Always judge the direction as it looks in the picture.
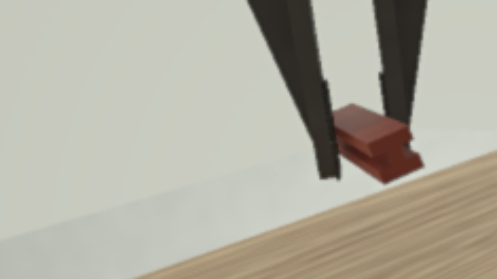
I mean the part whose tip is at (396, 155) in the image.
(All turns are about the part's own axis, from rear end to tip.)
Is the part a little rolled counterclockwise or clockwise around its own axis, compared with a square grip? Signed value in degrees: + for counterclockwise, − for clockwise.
14

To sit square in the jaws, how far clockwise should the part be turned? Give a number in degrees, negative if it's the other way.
14
